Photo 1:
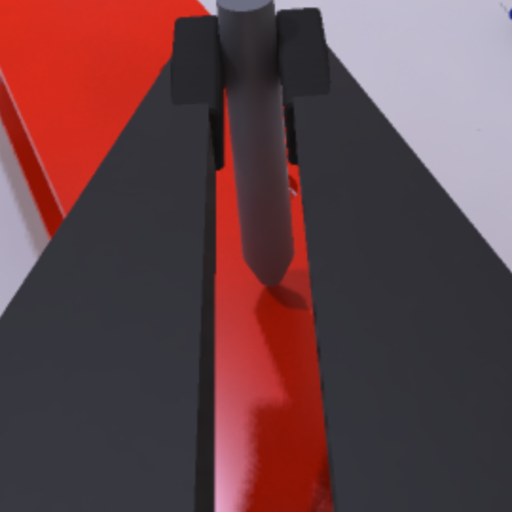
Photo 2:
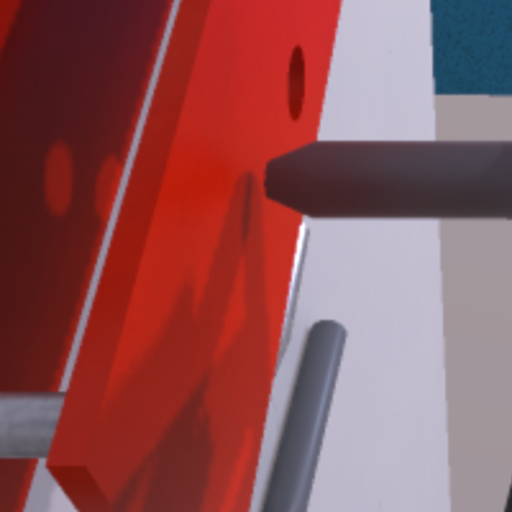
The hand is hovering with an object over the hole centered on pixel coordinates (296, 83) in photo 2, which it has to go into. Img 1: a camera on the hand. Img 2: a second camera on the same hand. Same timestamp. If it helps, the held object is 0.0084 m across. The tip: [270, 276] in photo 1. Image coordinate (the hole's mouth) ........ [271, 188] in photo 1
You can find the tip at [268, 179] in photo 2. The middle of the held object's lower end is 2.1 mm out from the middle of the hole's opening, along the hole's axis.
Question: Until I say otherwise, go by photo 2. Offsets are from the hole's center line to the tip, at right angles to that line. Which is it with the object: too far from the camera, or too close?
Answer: Too close to the camera, 20.6 mm.
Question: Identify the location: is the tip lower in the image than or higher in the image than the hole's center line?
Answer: Lower
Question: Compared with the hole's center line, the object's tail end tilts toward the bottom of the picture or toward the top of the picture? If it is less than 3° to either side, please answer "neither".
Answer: neither
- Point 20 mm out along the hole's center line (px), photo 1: [263, 97]
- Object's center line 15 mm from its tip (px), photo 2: [404, 179]
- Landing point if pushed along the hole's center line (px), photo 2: [250, 179]
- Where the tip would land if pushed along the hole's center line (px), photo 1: [271, 286]
